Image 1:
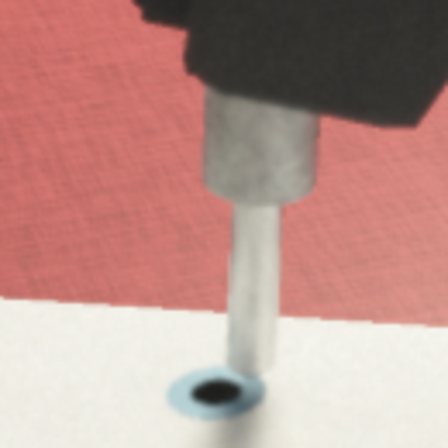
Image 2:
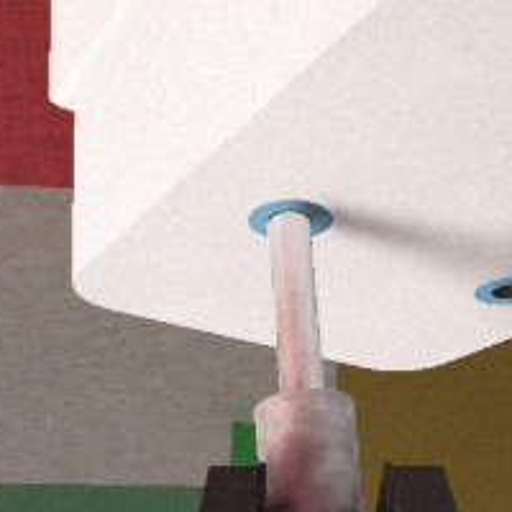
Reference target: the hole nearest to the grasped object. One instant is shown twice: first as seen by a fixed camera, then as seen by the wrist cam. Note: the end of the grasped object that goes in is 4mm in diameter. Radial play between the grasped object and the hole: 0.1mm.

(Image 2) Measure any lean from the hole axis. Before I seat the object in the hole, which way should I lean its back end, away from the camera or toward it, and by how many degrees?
Away from the camera, by 4 degrees.
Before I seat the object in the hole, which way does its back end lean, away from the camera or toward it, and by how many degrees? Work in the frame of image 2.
Toward the camera, by 4 degrees.
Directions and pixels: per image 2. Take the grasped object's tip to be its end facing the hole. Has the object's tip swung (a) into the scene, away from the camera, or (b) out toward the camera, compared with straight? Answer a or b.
a
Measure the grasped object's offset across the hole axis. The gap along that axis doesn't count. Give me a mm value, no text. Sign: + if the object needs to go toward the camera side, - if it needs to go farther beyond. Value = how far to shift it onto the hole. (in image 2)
-3.1
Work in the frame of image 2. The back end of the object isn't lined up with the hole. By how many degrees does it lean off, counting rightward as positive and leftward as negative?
+4°
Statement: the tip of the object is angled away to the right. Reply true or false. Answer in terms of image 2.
false
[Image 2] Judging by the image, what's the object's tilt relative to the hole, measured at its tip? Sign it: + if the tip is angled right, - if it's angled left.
-4°
